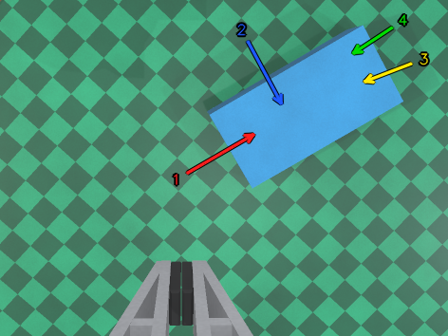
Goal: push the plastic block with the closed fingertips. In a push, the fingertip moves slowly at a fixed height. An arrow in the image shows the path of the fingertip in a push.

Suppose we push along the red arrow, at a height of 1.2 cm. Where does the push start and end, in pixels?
From (187, 172) to (253, 134)

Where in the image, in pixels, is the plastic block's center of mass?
(301, 106)

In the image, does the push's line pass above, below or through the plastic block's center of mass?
Through it

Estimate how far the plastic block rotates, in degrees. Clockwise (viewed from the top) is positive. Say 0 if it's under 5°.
0
